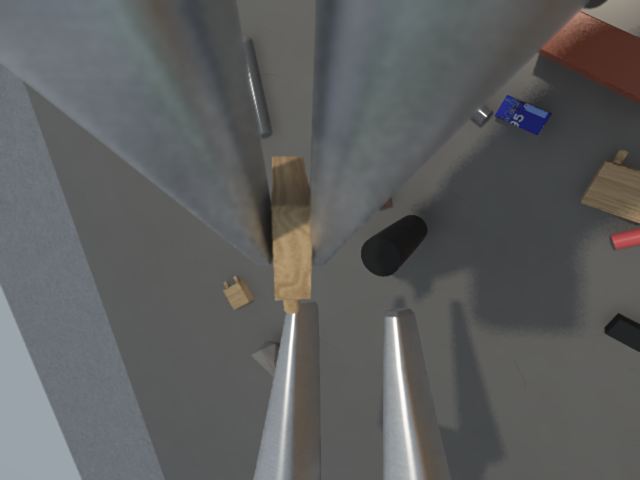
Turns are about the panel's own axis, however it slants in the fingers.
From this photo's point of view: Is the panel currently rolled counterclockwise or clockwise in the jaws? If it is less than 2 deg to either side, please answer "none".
Counterclockwise
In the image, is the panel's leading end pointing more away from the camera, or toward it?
Away
